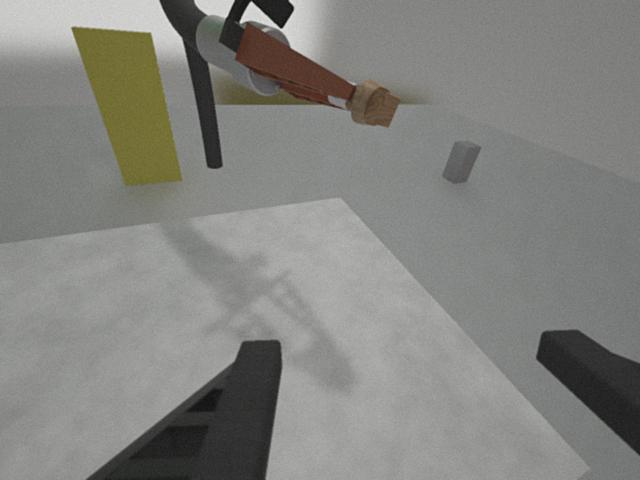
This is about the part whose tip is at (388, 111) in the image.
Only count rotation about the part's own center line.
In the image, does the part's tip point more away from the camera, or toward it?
Toward

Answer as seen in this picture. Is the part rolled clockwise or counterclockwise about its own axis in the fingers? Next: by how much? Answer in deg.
Counterclockwise, 11 degrees
